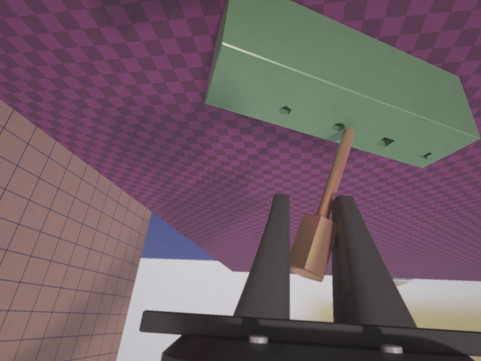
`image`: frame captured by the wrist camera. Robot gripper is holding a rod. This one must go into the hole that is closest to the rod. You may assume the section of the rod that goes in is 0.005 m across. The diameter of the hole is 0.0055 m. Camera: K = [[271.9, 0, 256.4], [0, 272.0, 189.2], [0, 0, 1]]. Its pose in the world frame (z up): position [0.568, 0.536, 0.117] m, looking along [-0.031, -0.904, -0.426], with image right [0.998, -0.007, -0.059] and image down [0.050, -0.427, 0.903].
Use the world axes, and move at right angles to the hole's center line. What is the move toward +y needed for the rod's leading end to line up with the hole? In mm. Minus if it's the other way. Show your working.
Move to the right ≈ -4.6 mm, along [0.95, 0.32, 0.00]
Move away from the viewer ≈ -1.3 mm, along [0.32, -0.95, 0.00]
y: -4.6 × 0.32 + -1.3 × -0.95 = -0.2 mm
Answer: -0.2
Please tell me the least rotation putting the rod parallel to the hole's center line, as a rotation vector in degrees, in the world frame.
[-1, 19, 0]
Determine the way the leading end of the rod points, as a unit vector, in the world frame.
[0.32, 0.01, -0.95]
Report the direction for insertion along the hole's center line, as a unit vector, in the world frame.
[0.00, 0.00, -1.00]
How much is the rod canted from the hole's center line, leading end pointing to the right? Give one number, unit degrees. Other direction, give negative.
18
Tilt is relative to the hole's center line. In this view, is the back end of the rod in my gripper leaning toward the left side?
Yes
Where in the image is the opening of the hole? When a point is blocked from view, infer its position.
(338, 127)
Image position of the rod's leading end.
(349, 131)
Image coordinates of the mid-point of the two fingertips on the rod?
(311, 200)
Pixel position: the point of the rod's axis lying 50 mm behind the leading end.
(316, 234)
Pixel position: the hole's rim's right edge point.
(344, 126)
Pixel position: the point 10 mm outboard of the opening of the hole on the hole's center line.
(339, 146)
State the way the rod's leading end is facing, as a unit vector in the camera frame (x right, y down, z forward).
[0.37, -0.84, 0.38]
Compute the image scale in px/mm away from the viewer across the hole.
1.4
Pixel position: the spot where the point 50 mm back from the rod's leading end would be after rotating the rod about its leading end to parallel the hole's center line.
(361, 243)
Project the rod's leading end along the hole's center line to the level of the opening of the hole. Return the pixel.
(349, 127)
